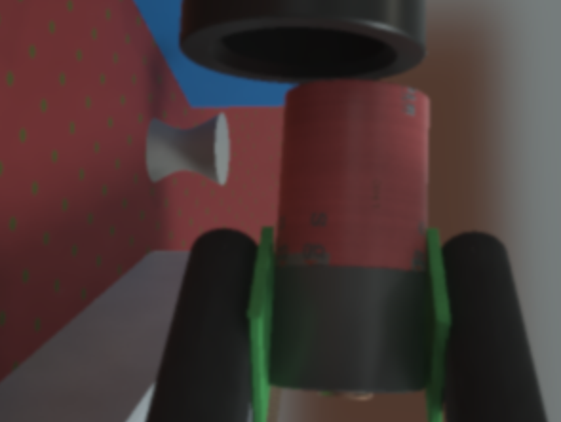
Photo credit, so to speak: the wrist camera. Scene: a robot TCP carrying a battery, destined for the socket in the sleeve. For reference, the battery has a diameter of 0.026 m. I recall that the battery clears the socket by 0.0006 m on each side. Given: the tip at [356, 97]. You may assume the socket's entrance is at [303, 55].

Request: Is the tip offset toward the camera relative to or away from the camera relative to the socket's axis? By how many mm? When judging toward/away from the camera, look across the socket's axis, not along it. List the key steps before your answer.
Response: Tip at [356, 97], socket at [303, 55]
Gap along the axis ≈ 3.3 mm
Pushed straight in, it lands at [357, 79]
Its miss has a component of 23.0 px away from the camera
Scale that way ≈ 1.51 px/mm
Offset = 23.0 / 1.51 = 15.2 mm
So: away, 15.2 mm
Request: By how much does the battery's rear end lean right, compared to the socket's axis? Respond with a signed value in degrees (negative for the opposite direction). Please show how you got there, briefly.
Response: Tip at [356, 97]
50 mm back along its center line: [345, 388]
If it were straight, that would be at [352, 388]
The difference has a component of 7.2 px left
At about 6.01 px/mm, that's 7.2 / 6.01 = 1.2 mm
Its rear end leans asin(1.2 / 50) = 1° that way, so its tip points right
So: -1
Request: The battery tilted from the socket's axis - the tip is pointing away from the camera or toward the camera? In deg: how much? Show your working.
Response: If it were straight, the battery would be seen about 77° from end-on
It's seen about 75° from end-on
Its rear end leans 77 - 75 = 2° toward the camera, so its tip points away from the camera
So: away, 2°
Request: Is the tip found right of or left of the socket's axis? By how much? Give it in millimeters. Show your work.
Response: Tip at [356, 97], socket at [303, 55]
Gap along the axis ≈ 3.3 mm
Pushed straight in, it lands at [357, 79]
Its miss has a component of 54.0 px right
Scale that way ≈ 5.78 px/mm
Offset = 54.0 / 5.78 = 9.3 mm
So: right, 9.3 mm
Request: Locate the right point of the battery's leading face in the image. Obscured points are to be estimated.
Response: [428, 100]
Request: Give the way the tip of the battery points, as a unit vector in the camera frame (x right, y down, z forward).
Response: [0.04, -0.96, 0.27]
